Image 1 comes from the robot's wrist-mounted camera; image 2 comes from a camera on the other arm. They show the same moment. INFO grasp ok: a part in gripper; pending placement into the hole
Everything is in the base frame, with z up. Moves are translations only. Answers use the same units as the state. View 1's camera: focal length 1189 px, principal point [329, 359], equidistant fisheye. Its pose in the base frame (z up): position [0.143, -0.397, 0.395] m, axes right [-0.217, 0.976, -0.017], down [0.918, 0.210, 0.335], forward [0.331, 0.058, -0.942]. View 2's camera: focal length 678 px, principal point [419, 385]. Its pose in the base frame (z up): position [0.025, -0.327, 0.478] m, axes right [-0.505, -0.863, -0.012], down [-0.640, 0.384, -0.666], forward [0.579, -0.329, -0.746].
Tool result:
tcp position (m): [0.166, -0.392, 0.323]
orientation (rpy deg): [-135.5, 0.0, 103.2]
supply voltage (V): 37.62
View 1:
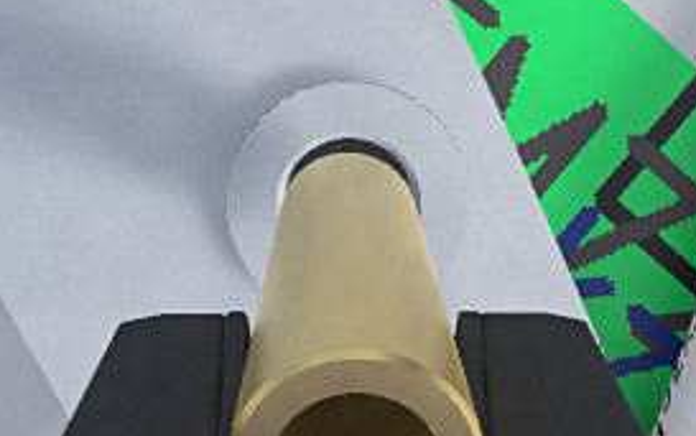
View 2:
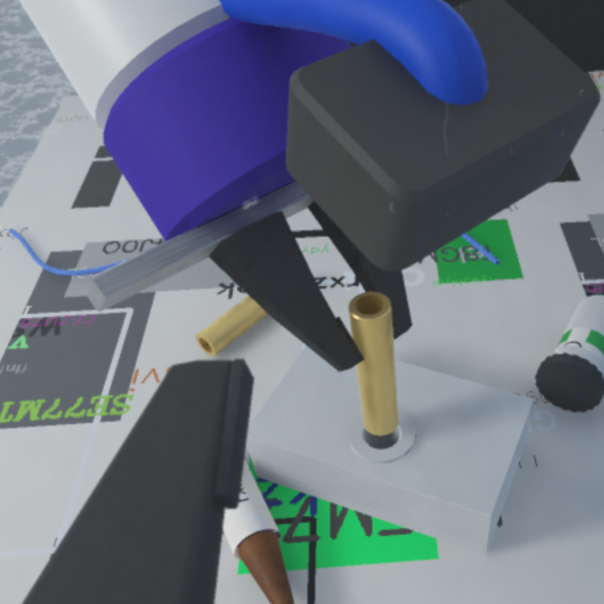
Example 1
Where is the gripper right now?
[0.166, -0.392, 0.323]
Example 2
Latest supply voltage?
37.62 V
